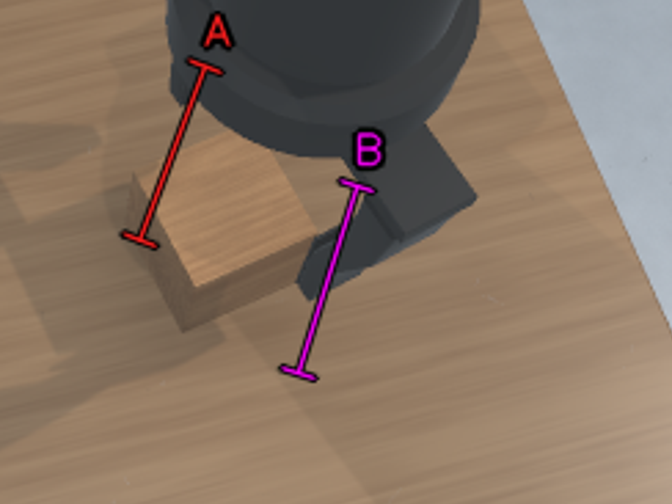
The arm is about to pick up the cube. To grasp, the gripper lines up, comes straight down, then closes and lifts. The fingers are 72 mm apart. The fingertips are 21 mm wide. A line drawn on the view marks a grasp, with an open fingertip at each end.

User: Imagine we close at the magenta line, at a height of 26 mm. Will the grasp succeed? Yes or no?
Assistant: No
